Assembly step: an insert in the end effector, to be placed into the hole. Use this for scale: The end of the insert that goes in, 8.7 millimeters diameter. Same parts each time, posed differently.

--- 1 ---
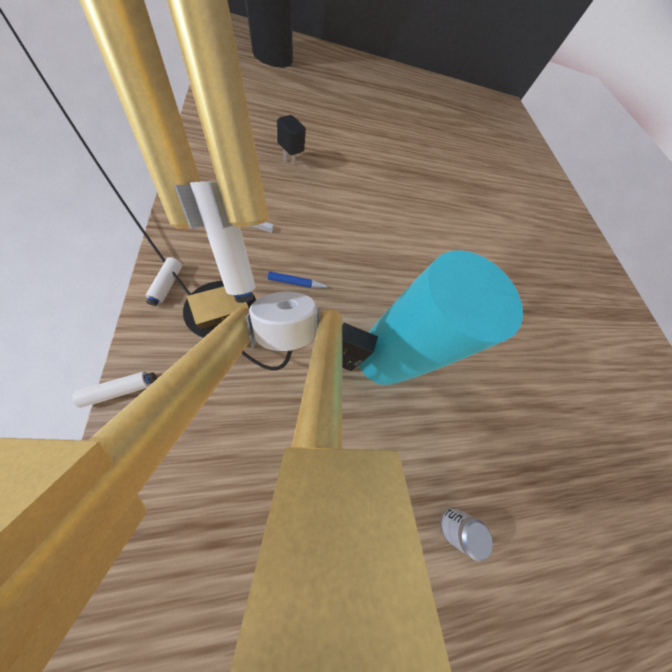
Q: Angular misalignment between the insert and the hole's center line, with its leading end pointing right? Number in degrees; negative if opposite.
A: 4
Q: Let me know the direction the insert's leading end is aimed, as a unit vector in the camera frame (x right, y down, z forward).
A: [0.05, 0.84, 0.54]

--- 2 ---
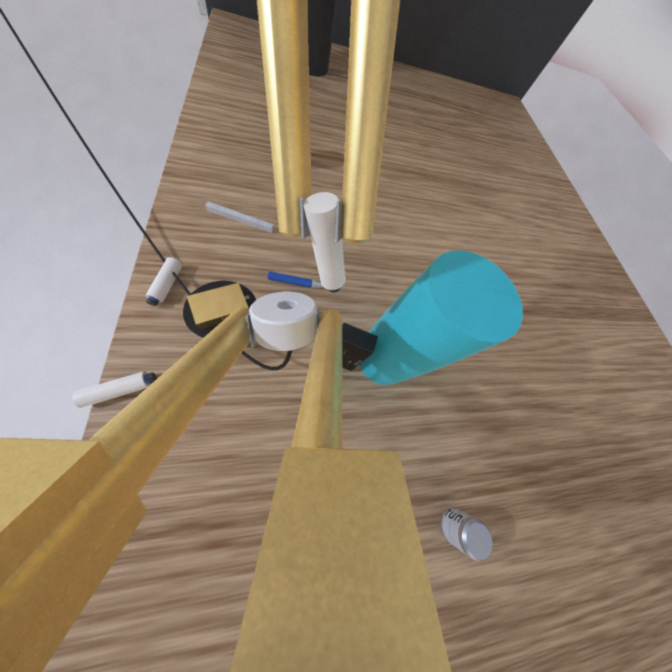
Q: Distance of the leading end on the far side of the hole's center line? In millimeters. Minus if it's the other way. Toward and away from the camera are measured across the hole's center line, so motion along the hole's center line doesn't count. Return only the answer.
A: 16.7
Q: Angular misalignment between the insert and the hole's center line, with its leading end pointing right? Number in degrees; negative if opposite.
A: 9
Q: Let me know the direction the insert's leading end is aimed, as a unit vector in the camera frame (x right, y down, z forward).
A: [0.10, 0.48, 0.87]

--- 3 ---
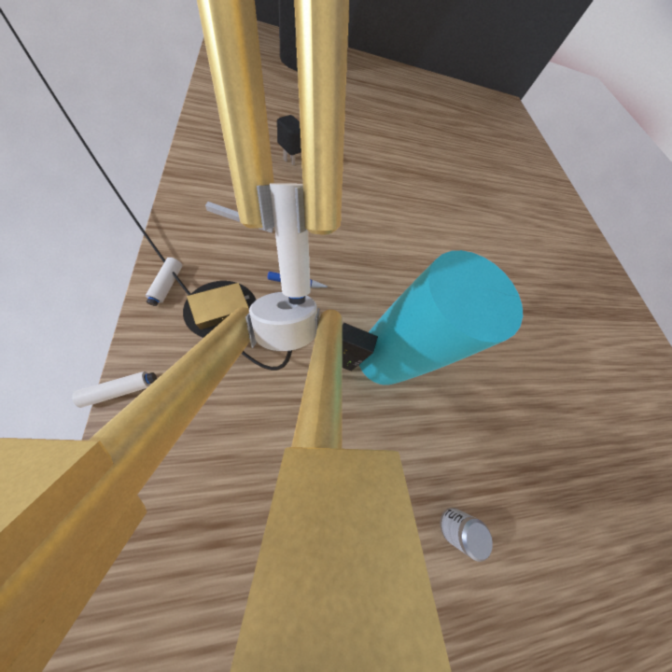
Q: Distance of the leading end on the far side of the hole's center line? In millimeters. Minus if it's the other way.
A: -1.6
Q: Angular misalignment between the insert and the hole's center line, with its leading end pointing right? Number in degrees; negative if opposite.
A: 0
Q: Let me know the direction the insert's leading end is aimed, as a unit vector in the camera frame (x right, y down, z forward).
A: [-0.03, 0.81, 0.58]

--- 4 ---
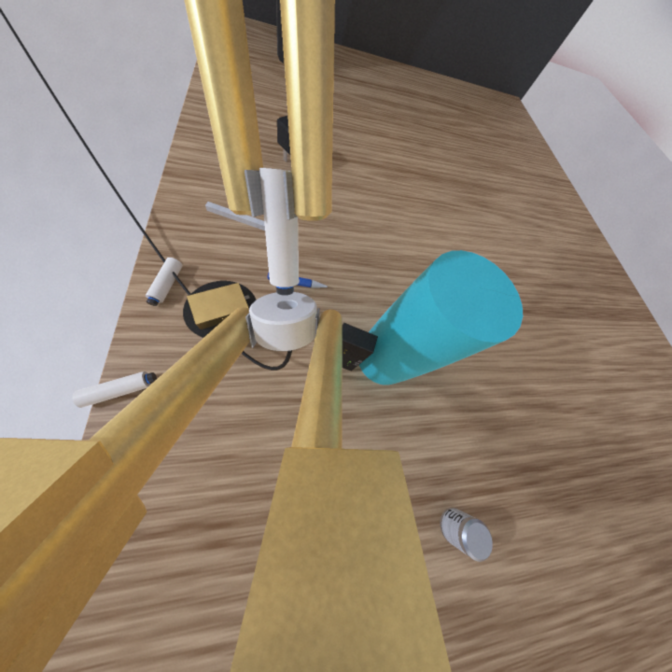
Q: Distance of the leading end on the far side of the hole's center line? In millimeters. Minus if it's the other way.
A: 0.3
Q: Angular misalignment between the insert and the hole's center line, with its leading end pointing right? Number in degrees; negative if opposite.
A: -3
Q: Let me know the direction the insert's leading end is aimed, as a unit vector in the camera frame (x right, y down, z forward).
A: [-0.08, 0.82, 0.56]

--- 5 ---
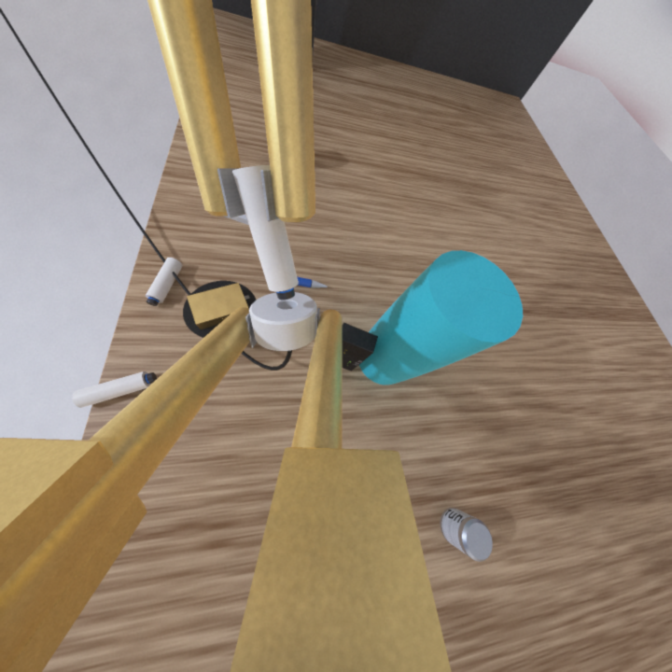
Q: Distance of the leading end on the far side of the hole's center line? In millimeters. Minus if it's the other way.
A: -6.1
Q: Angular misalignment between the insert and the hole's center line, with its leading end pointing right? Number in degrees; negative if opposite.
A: 8
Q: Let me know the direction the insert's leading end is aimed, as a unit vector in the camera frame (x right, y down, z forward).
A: [0.13, 0.83, 0.55]

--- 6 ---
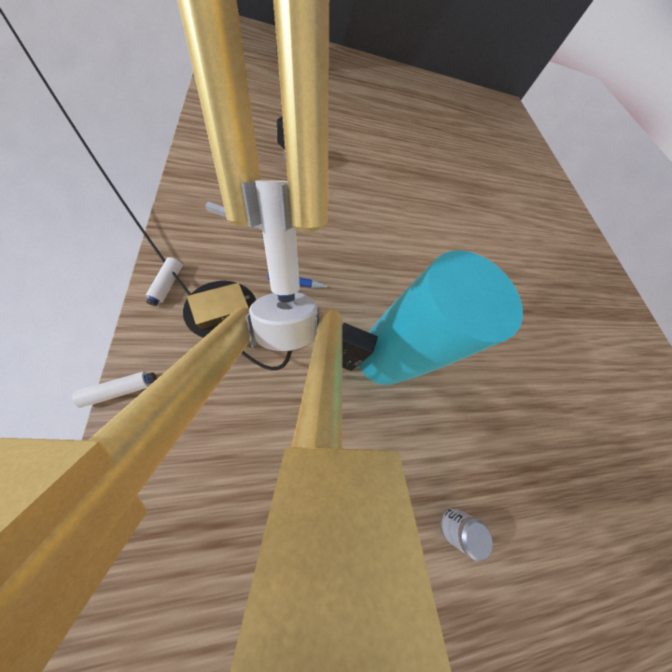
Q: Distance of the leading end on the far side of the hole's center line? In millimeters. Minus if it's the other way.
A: 0.0
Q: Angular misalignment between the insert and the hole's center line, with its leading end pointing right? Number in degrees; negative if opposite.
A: 0
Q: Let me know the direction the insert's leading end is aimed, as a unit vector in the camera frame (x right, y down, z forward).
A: [-0.03, 0.81, 0.59]
